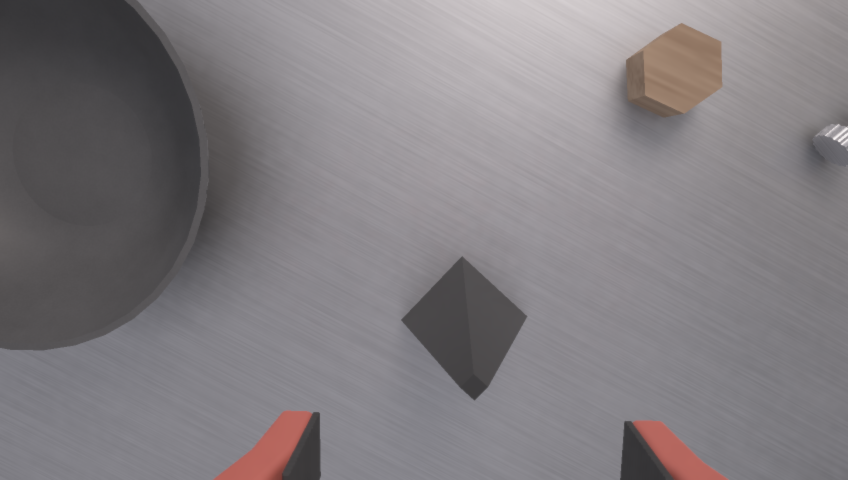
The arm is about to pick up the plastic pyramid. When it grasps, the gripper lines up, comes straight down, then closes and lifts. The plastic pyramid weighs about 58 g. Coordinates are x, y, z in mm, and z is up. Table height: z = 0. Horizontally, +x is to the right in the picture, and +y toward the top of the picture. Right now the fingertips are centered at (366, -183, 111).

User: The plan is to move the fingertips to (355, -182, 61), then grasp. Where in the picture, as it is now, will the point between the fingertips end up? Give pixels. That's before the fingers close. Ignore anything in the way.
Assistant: (433, 377)

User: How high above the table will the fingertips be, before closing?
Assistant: 61 mm

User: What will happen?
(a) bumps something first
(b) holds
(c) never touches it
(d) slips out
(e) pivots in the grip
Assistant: b
